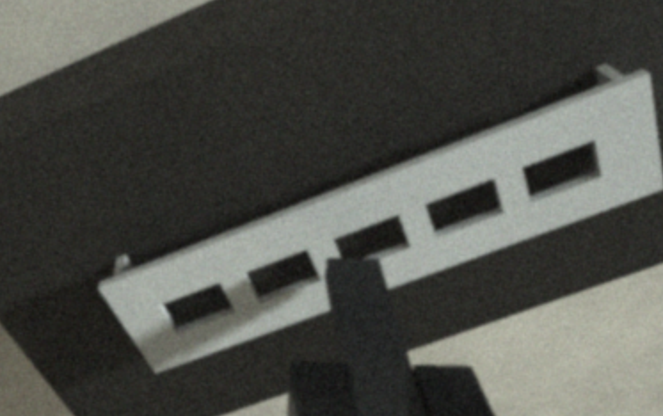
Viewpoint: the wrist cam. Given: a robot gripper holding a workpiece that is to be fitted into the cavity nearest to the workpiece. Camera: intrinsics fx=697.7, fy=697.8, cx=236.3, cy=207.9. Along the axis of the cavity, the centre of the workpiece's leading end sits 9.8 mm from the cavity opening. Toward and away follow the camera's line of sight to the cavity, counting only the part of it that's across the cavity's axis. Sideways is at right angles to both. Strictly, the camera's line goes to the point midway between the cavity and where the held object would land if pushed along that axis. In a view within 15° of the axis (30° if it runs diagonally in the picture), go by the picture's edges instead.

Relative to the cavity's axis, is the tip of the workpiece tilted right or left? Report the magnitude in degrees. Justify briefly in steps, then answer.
Tip at x=351, y=267
50 mm back along its center line: x=384, y=405
If it were straight, that would be at x=395, y=402
The difference has a component of 11.2 px left
At about 4.72 px/mm, that's 11.2 / 4.72 = 2.4 mm
Its tail end leans asin(2.4 / 50) = 3° that way, so its tip points right
So: 3° right
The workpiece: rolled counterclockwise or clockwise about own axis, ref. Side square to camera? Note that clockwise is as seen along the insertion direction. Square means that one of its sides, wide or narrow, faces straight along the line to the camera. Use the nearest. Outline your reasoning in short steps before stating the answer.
Across its tip, its midline runs from x=327, y=266 to x=375, y=267
Square to the camera, that would run from x=327, y=272 to x=375, y=262
So it's rolled about 17° clockwise
So: clockwise
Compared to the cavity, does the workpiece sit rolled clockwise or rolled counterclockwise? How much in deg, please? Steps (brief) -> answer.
Across its tip, its midline runs from x=327, y=266 to x=375, y=267
Matched to the cavity, that would run from x=328, y=275 to x=374, y=259
So it's rolled about 25° clockwise
So: 25° clockwise
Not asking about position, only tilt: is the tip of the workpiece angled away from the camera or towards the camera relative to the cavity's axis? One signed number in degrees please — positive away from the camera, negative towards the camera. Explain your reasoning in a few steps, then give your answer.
If it were straight, the workpiece would be seen about 37° from end-on
It's seen about 37° from end-on
Its tail end leans 37 - 37 = 0°
So: 0
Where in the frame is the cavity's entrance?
x=371, y=243
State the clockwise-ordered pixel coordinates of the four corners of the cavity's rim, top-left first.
x=332, y=239, x=398, y=214, x=410, y=247, x=346, y=271
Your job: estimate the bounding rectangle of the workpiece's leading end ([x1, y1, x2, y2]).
[326, 258, 376, 276]
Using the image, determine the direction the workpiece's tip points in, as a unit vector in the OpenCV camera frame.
[0.00, -0.52, 0.85]
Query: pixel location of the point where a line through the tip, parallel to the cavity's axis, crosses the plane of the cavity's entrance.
x=344, y=247
